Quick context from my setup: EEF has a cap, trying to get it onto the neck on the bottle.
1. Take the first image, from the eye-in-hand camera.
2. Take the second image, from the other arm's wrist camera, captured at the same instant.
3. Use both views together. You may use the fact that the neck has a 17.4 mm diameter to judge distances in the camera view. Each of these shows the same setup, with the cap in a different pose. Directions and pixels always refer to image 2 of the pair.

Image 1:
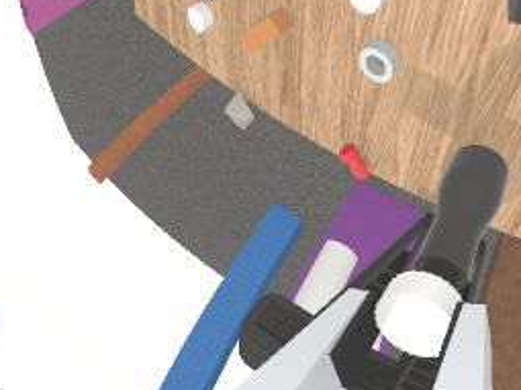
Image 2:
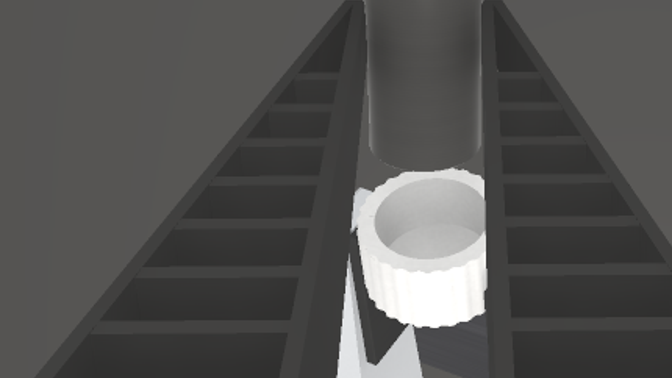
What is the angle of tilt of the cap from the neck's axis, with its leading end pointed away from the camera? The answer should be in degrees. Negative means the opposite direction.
-12
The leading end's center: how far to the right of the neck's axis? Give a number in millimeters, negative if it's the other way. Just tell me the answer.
0.9
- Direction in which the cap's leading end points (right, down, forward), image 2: [-0.07, -0.84, -0.54]

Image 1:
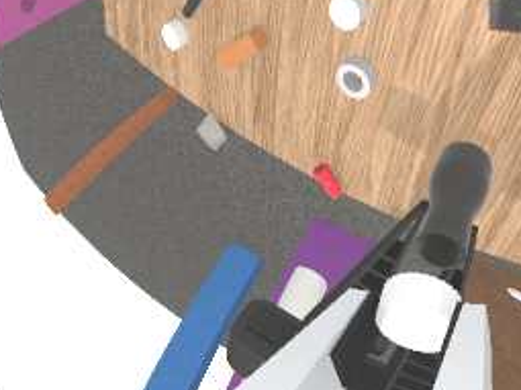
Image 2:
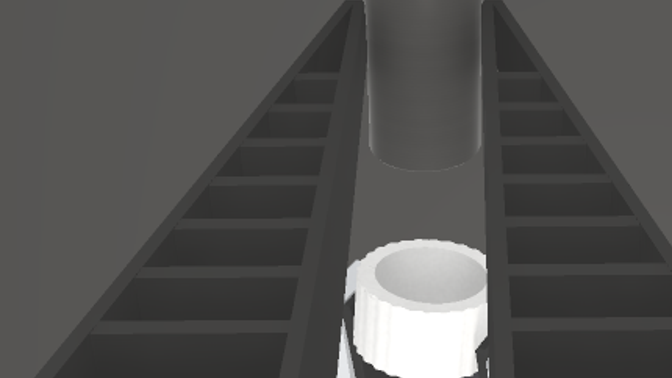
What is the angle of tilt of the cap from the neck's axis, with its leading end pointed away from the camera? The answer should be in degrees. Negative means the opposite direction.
5
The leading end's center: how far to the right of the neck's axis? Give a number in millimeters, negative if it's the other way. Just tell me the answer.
0.7
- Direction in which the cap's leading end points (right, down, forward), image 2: [0.07, -0.96, -0.27]

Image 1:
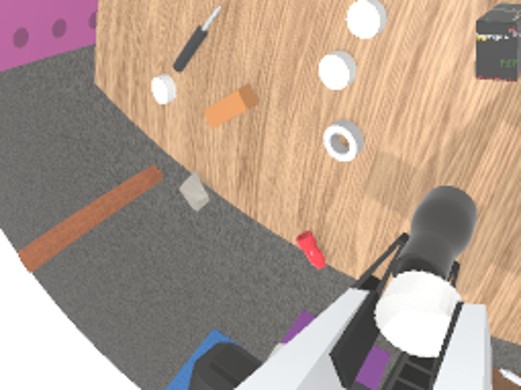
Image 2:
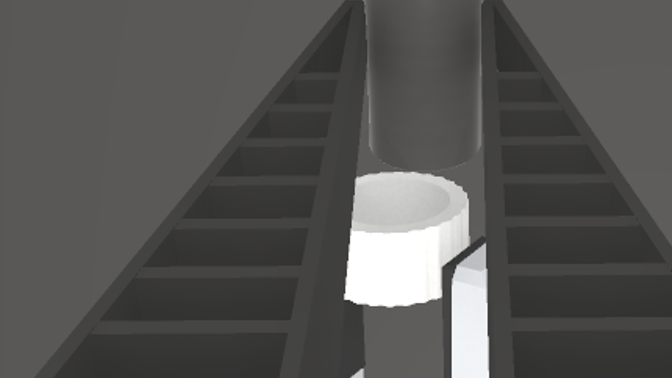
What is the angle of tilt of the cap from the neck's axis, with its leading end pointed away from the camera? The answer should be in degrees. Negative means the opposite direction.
7
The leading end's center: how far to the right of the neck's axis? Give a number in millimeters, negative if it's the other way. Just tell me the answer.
-5.2
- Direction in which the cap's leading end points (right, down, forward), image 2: [-0.02, -0.97, -0.24]

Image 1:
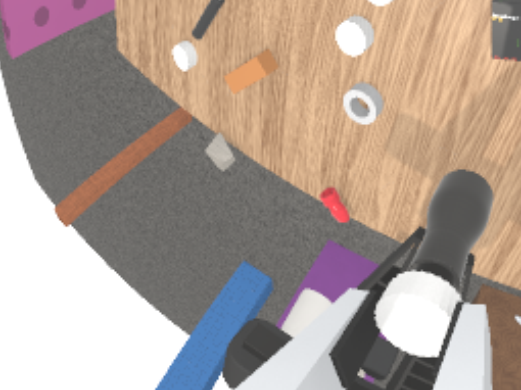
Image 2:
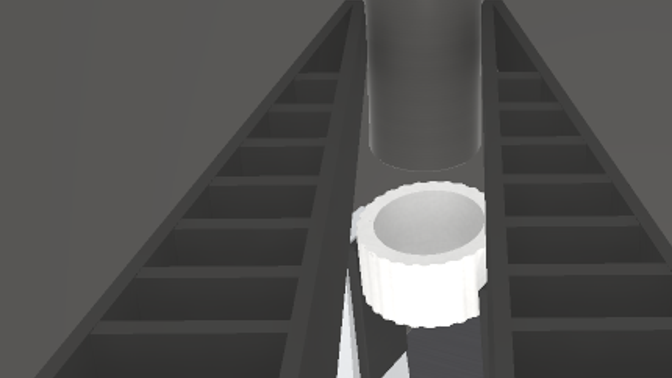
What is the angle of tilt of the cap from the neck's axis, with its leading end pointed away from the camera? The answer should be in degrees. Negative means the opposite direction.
-3
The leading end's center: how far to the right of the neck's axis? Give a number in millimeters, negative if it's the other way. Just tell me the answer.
0.5
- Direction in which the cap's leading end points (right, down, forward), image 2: [-0.05, -0.91, -0.40]

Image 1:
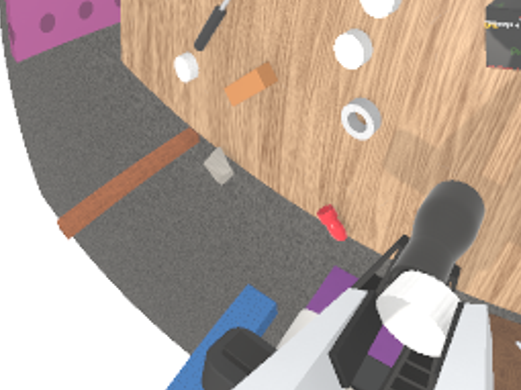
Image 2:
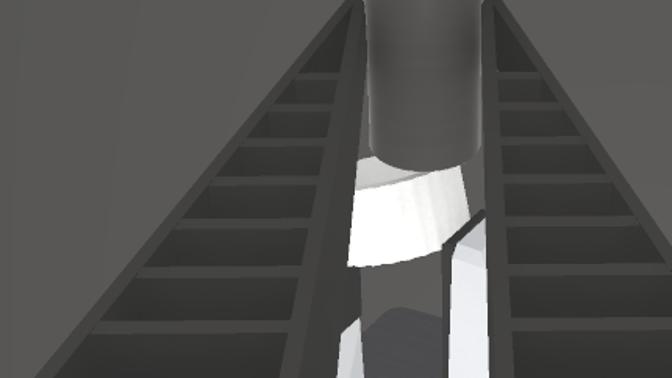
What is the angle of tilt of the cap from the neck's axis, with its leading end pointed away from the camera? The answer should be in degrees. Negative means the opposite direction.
17
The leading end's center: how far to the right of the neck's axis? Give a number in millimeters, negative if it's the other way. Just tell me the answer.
-6.4
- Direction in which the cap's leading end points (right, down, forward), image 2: [-0.19, -0.98, -0.08]

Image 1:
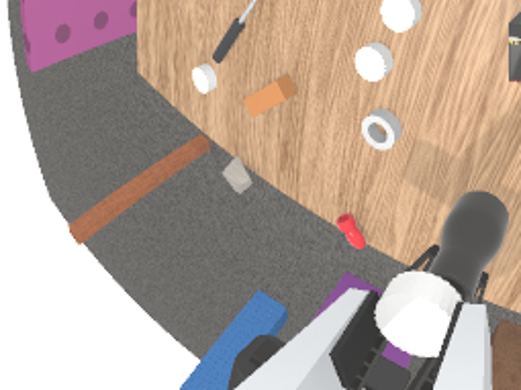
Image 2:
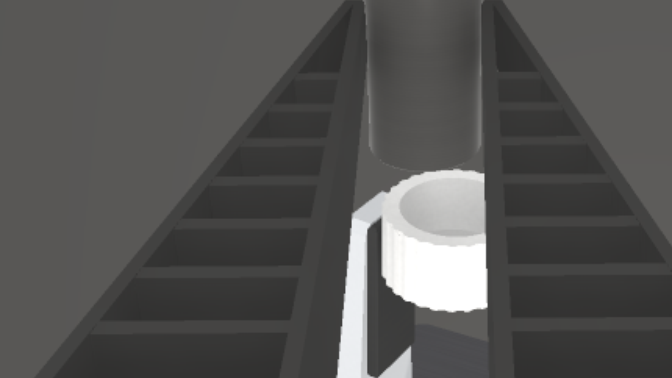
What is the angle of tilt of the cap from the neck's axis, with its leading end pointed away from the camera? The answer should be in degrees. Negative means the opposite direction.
0
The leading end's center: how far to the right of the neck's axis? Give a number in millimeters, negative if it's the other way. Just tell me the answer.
4.7
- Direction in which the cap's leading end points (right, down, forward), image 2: [0.03, -0.93, -0.36]
